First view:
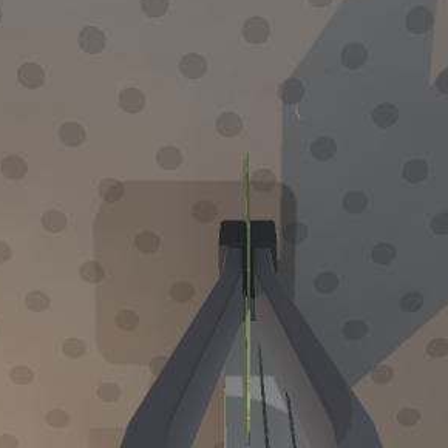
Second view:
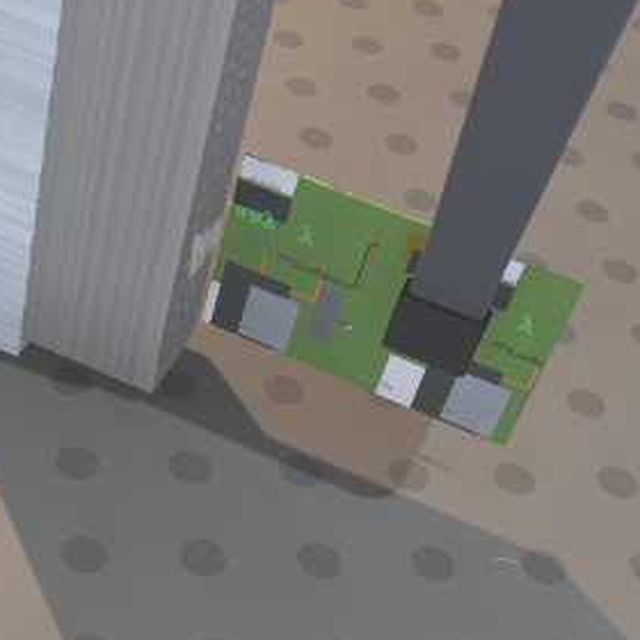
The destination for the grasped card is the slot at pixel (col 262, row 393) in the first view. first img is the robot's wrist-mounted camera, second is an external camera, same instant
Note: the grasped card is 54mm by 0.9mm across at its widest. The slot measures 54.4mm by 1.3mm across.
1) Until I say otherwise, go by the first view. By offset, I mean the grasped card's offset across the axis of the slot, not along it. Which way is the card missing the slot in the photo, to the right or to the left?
It's missing it to the left.
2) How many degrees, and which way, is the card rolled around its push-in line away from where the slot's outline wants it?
2° clockwise.
